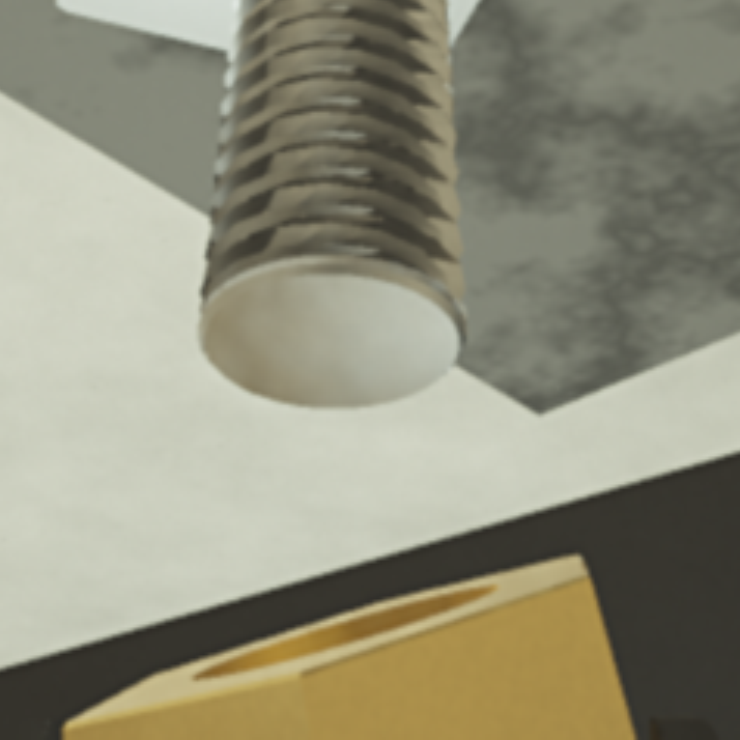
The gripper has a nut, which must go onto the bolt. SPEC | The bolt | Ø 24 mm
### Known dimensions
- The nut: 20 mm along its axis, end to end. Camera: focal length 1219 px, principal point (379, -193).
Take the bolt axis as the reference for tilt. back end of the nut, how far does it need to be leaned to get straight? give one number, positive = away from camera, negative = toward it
-22°

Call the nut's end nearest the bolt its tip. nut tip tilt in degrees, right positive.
-15

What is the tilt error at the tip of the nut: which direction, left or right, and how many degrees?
Left, 15°

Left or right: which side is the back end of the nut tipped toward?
Right

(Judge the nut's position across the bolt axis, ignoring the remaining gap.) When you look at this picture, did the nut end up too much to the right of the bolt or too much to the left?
right

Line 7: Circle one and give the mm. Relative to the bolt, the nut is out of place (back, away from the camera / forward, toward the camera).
Back, away from the camera, 10 mm
